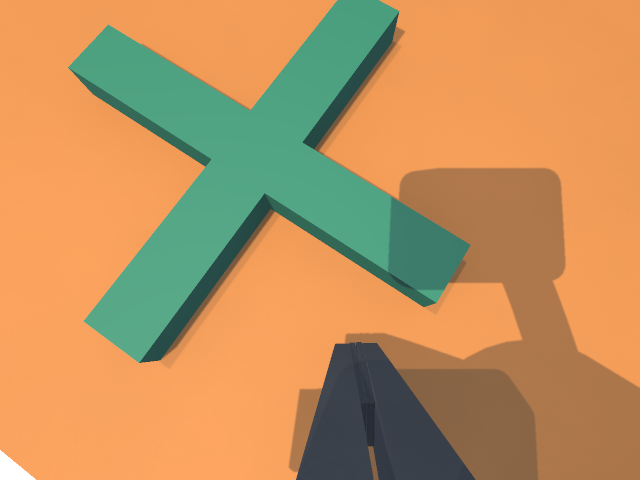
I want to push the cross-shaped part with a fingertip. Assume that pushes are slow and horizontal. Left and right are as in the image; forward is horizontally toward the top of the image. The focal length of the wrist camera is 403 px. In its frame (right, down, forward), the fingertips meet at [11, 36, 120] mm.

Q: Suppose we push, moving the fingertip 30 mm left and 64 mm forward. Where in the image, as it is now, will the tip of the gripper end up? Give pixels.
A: [261, 163]

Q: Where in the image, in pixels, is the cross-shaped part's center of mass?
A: [260, 161]

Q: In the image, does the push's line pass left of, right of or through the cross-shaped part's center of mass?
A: Through it

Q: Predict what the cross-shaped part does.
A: It slides along with almost no turn.

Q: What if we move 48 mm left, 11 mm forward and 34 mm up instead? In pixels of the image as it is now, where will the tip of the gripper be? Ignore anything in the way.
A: [152, 314]
